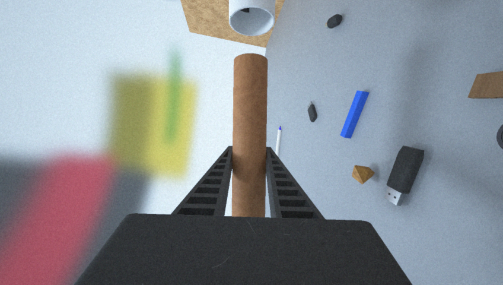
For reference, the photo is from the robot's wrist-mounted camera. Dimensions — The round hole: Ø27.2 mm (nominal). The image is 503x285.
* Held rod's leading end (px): (250, 61)
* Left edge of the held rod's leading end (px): (233, 61)
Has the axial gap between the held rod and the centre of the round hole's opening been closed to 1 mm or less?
No
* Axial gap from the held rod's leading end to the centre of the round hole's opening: 17.2 mm
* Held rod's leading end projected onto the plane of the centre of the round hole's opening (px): (250, 38)
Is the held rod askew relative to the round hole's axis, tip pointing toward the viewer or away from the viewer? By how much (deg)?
Away, 1 degree
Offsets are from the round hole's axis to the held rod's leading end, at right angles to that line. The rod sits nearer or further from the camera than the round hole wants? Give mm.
Further, 17.1 mm.
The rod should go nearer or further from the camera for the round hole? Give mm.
Nearer, 17.1 mm.
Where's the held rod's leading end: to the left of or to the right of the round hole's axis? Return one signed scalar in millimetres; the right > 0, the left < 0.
-0.5
